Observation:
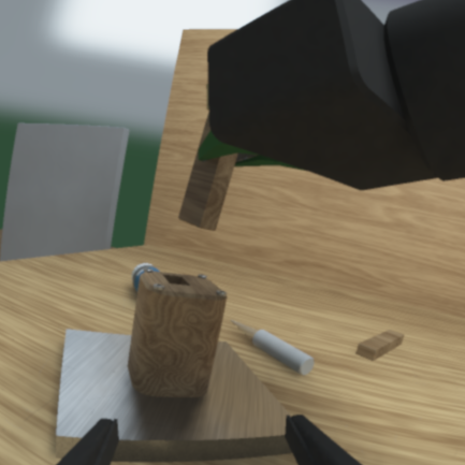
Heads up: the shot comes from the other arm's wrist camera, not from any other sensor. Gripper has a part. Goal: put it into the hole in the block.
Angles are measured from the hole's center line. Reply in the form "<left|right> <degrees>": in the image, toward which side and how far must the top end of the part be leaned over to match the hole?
left 6
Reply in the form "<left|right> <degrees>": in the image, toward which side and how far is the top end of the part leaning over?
right 6
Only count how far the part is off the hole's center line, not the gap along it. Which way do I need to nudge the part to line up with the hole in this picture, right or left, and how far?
Left, 6 mm
